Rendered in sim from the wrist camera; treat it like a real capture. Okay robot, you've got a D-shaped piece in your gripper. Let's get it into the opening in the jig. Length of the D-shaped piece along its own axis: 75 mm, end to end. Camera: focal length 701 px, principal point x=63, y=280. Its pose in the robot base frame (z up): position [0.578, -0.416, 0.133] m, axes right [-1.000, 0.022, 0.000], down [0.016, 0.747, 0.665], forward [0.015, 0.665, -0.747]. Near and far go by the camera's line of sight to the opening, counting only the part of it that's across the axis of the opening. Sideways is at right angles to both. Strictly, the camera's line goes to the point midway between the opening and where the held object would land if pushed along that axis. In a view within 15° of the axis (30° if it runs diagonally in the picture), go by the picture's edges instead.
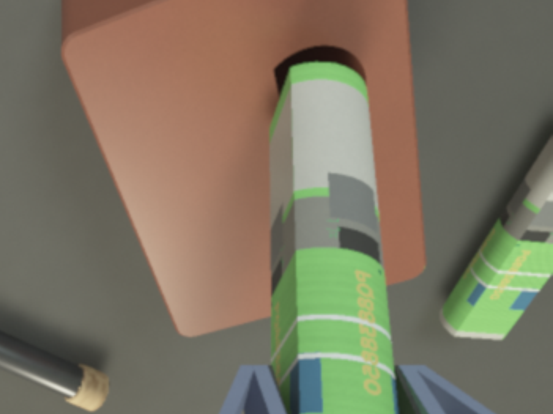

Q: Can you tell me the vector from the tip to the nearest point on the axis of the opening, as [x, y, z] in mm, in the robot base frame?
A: [-1.9, 1.3, 0.0]

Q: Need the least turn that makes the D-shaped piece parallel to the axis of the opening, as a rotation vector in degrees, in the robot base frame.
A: [20, -8, 0]

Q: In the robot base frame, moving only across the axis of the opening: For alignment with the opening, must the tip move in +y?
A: yes

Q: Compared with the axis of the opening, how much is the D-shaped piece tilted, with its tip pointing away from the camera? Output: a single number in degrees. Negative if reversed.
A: -12

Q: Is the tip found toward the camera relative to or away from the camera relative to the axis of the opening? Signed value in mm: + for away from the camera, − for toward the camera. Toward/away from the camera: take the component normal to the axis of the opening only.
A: -2.2

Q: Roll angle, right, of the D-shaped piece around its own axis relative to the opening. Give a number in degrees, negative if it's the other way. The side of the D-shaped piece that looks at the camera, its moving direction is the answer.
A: 22

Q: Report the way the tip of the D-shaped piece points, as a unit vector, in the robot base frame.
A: [-0.14, -0.34, -0.93]

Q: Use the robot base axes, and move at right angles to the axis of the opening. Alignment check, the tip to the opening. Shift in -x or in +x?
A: -x

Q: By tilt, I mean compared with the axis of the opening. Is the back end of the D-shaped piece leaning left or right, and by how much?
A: Left, 18°

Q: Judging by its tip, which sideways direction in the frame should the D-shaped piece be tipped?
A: Left
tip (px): x=310, y=102
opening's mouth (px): x=311, y=96
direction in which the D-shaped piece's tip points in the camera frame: [0.13, -0.87, 0.47]
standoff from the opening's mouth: 4.9 mm
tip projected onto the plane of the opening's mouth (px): x=303, y=89
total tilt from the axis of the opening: 21°
